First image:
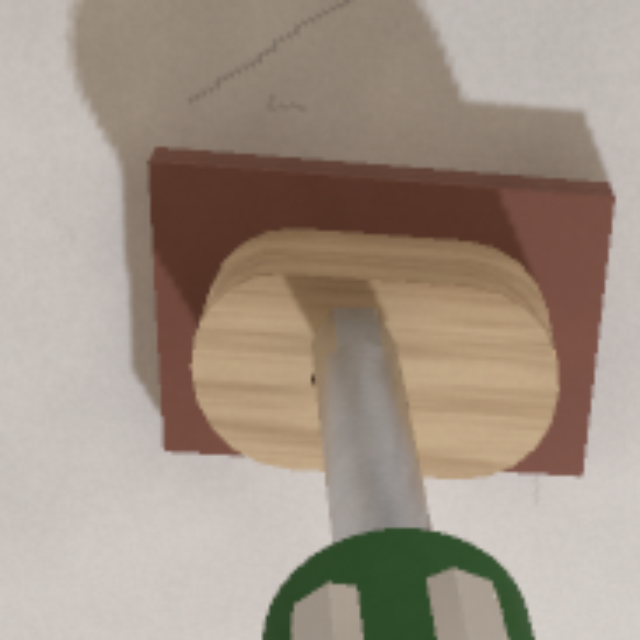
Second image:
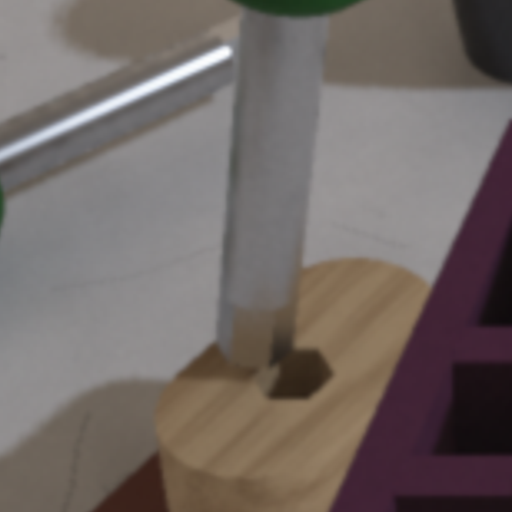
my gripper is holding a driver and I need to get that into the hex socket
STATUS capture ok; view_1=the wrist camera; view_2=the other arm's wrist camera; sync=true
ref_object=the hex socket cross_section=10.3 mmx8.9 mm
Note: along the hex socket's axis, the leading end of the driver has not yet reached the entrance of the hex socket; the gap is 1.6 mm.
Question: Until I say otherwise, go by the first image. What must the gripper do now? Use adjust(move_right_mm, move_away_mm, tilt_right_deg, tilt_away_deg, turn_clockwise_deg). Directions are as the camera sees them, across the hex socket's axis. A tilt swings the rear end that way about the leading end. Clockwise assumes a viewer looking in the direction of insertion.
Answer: adjust(0.7, 5.4, -6, -6, 0)
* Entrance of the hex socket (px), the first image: [355, 382]
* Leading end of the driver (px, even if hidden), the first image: [353, 340]
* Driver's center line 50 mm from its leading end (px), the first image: [392, 603]
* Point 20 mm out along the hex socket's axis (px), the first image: [349, 454]
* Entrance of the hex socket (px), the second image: [292, 373]
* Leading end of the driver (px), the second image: [254, 348]
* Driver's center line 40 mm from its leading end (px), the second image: [279, 75]
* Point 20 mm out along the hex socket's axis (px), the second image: [279, 245]
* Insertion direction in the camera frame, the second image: [0.00, 0.80, 0.60]
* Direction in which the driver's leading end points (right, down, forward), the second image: [-0.15, 0.81, 0.57]
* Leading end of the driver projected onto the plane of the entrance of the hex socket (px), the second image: [255, 358]
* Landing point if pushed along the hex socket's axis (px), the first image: [353, 335]
